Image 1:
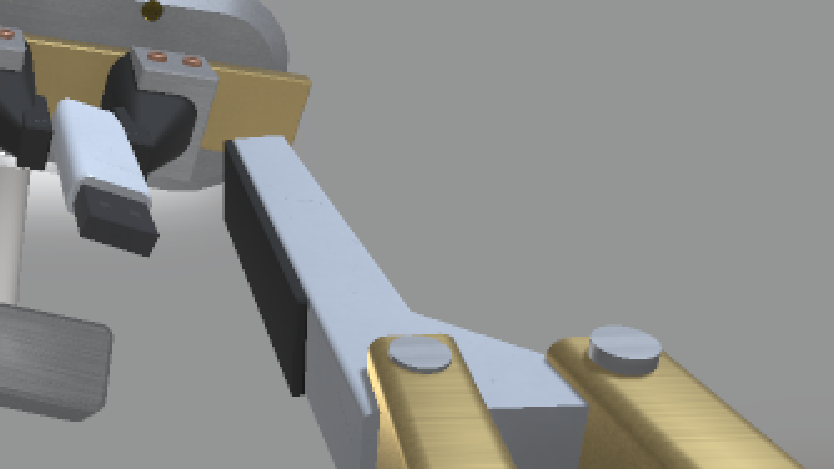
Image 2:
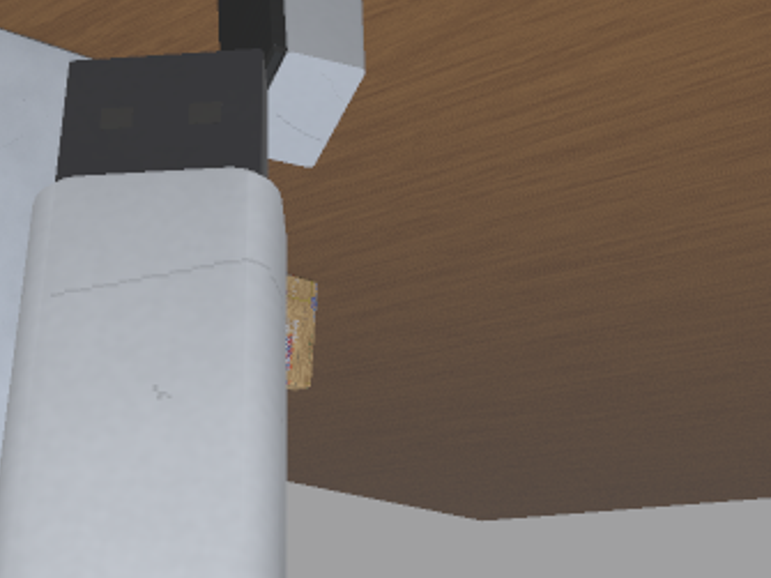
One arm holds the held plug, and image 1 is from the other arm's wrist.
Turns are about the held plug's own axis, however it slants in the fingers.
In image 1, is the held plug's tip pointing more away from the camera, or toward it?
toward

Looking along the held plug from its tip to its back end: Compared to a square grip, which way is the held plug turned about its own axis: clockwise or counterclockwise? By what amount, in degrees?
clockwise, 9.7°

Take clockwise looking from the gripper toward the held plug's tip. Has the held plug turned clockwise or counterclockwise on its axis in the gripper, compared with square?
counterclockwise

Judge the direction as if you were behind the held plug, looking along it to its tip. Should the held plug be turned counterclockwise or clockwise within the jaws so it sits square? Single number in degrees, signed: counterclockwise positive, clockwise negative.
-9.7

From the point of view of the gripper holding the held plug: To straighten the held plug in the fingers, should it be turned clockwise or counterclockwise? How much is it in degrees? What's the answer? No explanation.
clockwise, 9.7°
